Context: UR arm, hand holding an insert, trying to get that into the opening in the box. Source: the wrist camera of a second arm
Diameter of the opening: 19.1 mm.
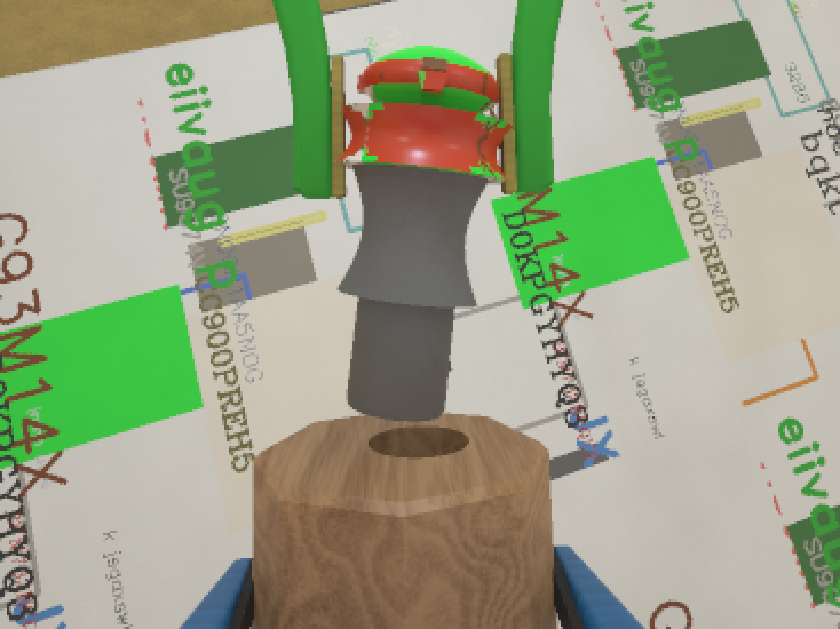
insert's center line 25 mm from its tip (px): x=409, y=273
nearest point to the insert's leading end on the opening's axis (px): x=417, y=405
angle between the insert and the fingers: 8°
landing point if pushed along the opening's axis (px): x=395, y=442
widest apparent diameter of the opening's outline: 101 px
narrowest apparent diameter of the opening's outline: 32 px
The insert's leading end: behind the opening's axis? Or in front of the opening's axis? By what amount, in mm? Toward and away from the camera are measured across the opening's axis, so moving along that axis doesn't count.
1 mm in front
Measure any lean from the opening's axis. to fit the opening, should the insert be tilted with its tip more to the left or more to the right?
right
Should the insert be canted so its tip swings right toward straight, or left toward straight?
Right
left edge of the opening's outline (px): x=368, y=442
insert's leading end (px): x=395, y=407
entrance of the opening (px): x=418, y=441
